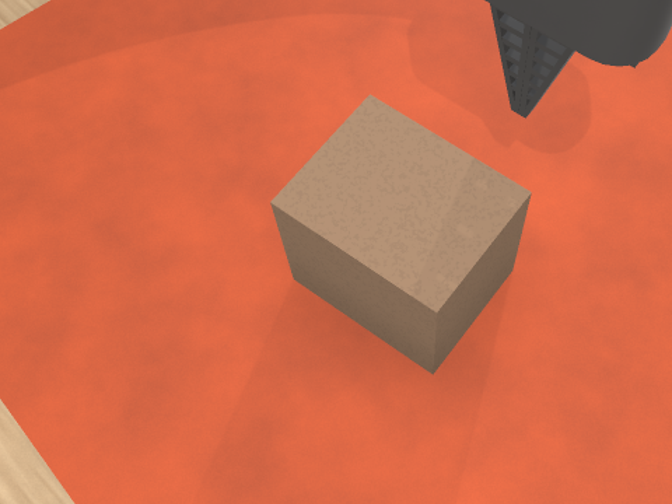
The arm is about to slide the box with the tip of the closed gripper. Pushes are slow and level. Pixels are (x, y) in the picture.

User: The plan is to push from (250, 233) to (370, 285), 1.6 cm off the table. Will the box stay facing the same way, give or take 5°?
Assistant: No

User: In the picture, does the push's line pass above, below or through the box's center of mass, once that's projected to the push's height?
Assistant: Below it

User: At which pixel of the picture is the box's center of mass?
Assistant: (402, 239)

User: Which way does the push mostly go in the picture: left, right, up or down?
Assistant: right
